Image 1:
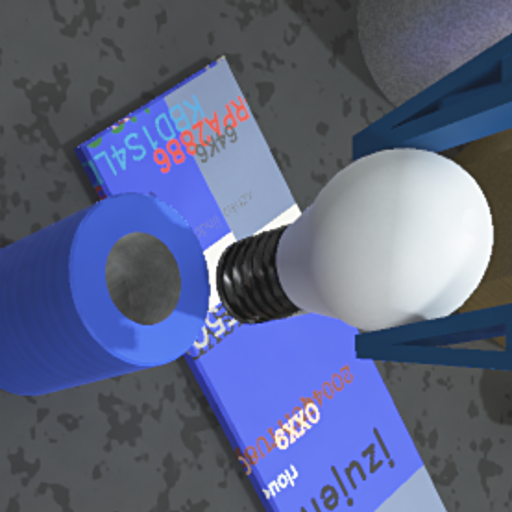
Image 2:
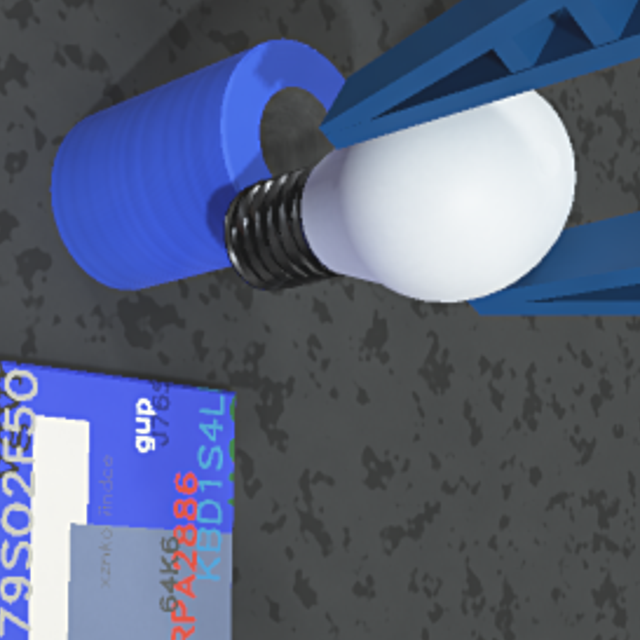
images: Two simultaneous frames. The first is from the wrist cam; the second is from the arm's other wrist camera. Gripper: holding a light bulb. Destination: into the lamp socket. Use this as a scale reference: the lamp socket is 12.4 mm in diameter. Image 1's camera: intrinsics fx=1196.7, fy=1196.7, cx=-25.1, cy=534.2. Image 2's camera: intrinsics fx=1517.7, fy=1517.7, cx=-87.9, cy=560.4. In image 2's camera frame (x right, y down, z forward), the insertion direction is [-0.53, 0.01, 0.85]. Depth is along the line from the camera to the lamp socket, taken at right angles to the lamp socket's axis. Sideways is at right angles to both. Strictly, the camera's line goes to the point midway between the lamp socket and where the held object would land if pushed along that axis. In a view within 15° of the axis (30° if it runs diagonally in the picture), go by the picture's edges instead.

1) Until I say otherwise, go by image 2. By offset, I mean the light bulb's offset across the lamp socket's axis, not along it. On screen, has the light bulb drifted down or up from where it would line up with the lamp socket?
Down
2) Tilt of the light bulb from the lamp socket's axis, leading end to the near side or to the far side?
Far side
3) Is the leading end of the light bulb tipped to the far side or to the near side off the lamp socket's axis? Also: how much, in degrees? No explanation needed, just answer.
Far side, 2°
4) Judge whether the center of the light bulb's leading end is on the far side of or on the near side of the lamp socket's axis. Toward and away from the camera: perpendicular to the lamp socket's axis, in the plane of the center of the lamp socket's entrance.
Near side
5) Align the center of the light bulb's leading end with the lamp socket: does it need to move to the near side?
No
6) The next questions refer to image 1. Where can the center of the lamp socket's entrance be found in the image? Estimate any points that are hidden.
(143,278)
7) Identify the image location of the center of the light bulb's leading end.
(245,283)
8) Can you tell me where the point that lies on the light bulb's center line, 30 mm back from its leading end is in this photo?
(427,234)
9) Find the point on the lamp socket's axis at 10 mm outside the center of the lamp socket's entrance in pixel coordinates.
(191,261)
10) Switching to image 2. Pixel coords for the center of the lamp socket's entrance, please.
(299,142)
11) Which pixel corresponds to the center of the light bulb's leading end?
(262,238)
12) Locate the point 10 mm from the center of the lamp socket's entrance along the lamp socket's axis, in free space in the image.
(368,118)
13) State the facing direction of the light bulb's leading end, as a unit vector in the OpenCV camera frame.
[-0.50, 0.01, 0.87]
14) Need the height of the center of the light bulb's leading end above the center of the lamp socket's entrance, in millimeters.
3 mm
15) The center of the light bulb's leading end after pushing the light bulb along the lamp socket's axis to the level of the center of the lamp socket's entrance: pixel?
(243,243)
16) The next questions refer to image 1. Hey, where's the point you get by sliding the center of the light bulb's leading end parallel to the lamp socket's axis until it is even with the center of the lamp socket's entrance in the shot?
(232,287)
